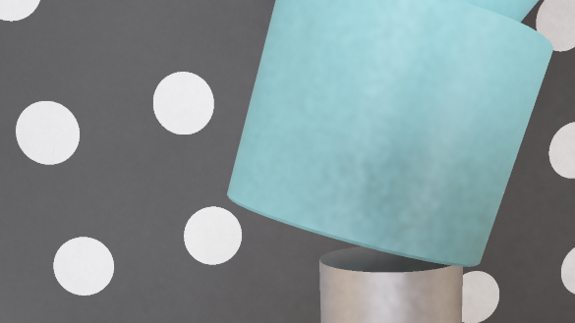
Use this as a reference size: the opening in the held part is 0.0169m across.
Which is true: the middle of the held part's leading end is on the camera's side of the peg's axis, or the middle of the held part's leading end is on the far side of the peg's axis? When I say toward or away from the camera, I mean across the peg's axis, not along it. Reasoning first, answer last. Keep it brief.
Leading end at (349, 228), peg at (389, 257)
Gap along the axis ≈ 4.5 mm
Pushed straight on, it lands at (350, 270)
Its miss has a component of 12.3 px towards the camera
Scale that way ≈ 1.89 px/mm
Offset = 12.3 / 1.89 = 6.5 mm
=> camera's side
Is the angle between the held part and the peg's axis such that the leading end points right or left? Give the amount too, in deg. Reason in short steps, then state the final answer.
Leading end at (349, 228)
20 mm back along its center line: (408, 29)
If it were straight, that would be at (346, 22)
The difference has a component of 62.2 px right
At about 10.64 px/mm, that's 62.2 / 10.64 = 5.8 mm
Its back end leans asin(5.8 / 20) = 17° that way, so its leading end points left
=> 17 degrees left
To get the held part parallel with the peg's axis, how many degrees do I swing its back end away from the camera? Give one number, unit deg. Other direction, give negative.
-4
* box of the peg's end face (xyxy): [319, 244, 463, 272]
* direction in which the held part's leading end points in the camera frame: [-0.24, 0.94, 0.22]
